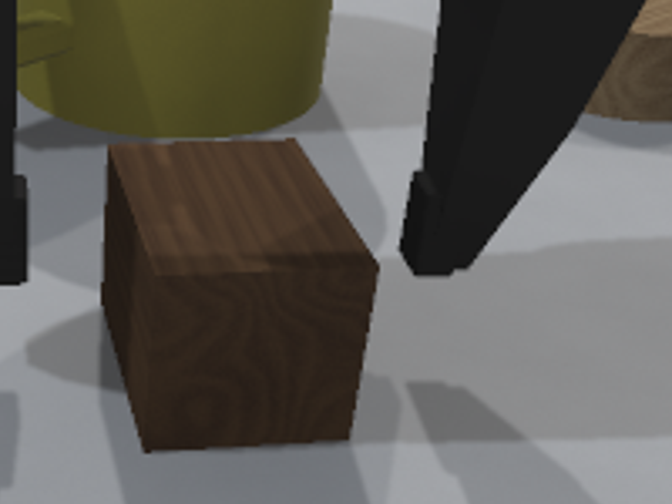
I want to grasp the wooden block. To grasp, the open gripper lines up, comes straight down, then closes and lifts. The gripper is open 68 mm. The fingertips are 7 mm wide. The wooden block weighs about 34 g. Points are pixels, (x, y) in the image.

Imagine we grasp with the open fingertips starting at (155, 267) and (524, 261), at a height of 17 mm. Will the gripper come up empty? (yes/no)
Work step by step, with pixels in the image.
Way in: a finger hits the wooden block at (151, 171).
Answer: yes
